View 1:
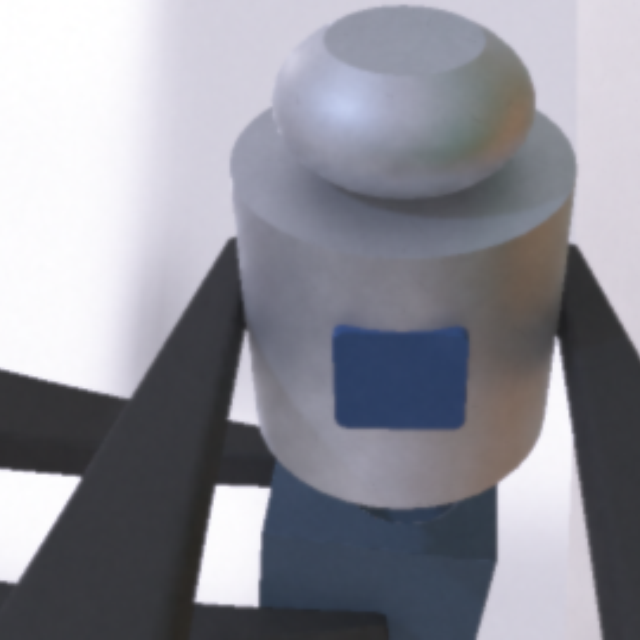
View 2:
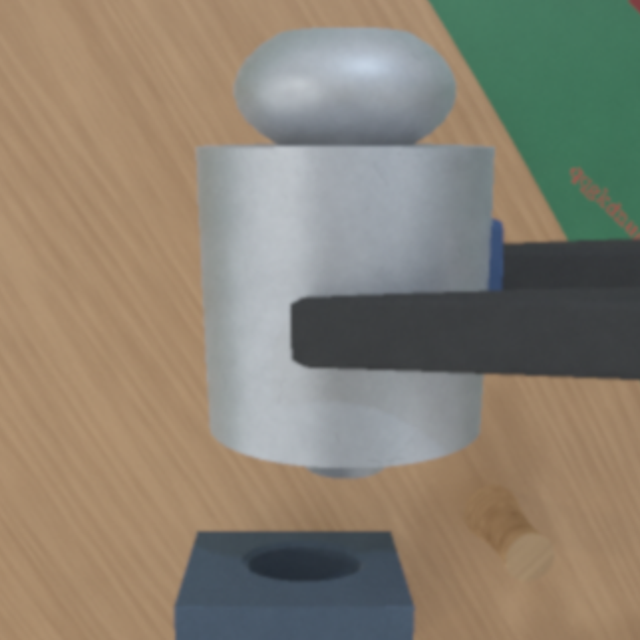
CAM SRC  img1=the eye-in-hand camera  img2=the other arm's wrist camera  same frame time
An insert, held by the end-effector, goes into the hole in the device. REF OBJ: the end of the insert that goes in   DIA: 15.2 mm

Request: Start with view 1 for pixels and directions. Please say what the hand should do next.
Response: Tilt the insert's rear end 6° right, pivoting on its tip. Shift the insert 1.2 mm right and 5.6 mm away from the camera. Then guide it straight in.
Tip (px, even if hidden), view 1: (401, 435)
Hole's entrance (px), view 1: (403, 477)
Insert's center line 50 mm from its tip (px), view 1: (404, 100)
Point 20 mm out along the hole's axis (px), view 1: (419, 376)
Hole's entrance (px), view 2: (304, 559)
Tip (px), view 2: (344, 465)
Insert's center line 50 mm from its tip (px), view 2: (345, 90)
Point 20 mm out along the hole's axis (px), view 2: (304, 421)
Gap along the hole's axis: 14.2 mm
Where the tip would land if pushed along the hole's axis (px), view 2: (343, 563)
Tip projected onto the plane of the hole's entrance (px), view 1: (390, 504)
